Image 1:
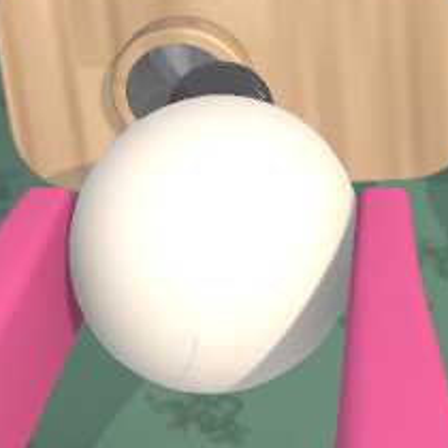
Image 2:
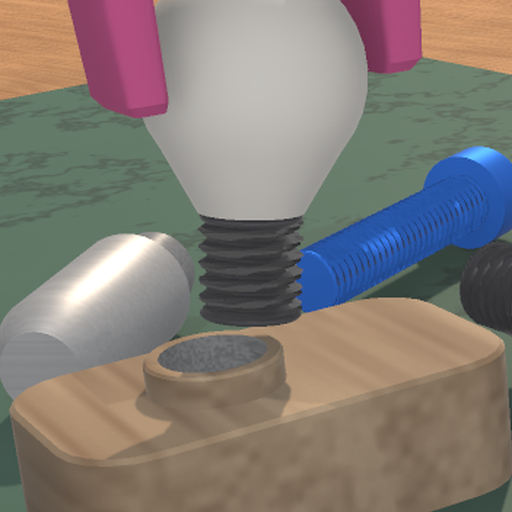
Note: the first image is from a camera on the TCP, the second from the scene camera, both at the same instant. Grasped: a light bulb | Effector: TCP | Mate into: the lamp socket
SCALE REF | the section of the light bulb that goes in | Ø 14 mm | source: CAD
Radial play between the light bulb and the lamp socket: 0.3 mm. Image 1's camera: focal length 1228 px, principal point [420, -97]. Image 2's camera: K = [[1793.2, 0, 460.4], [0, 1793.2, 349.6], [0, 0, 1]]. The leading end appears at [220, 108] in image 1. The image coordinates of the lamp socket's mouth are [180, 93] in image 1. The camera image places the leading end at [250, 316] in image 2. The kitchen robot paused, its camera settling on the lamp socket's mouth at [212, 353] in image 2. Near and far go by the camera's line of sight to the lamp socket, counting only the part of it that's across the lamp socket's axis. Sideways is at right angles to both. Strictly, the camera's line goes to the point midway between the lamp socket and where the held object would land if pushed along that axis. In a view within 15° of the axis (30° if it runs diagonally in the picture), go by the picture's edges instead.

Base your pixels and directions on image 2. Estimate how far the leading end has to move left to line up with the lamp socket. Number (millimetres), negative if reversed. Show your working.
Leading end at [250, 316], lamp socket at [212, 353]
Gap along the axis ≈ 3.8 mm
Pushed straight in, it lands at [253, 343]
Its miss has a component of 42.0 px right
Scale that way ≈ 7.6 px/mm
Offset = 42.0 / 7.6 = 5.5 mm
=> 5.5
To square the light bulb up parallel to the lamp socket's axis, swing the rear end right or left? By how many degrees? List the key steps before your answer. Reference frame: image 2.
Leading end at [250, 316]
30 mm back along its center line: [251, 88]
If it were straight, that would be at [224, 93]
The difference has a component of 28.3 px right
At about 7.87 px/mm, that's 28.3 / 7.87 = 3.6 mm
Its rear end leans asin(3.6 / 30) = 7° that way, so its leading end points left
=> Left, 7°
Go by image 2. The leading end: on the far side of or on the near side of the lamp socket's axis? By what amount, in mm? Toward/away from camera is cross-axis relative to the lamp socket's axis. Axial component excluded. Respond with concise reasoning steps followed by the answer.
Image 2: leading end at [250, 316], lamp socket at [212, 353]
Image 1: leading end at [220, 108], lamp socket at [180, 93]
Let g be the gap along the axis, d the offset away from image 2's camera, and s the offset to the right in image 2
s ≈ 5.5 mm
In image 2 it looks 4.2 mm out along the axis: 0.94 g + 0.33 d = 4.2
In image 1 it looks 0.0 mm out along the axis: 0.5 g - 0.87 d - 0.04 s = 0.0
Solving: g = 3.8 mm, d = 1.9 mm
=> Far side, 1.9 mm
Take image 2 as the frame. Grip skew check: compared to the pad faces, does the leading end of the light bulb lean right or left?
Left
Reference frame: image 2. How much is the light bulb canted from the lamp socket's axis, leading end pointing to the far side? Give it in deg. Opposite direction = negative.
-6
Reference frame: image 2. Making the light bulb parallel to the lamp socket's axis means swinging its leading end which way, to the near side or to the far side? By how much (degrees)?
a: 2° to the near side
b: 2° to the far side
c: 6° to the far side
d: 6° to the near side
c
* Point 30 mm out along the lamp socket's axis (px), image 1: [129, 224]
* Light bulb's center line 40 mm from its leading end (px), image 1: [216, 285]
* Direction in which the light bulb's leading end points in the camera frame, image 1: [-0.15, -0.28, 0.95]
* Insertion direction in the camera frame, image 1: [0.00, -0.33, 0.94]
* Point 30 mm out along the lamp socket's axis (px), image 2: [184, 130]
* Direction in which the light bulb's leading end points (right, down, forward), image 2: [-0.03, 0.97, 0.23]
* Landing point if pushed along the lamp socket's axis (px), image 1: [225, 94]
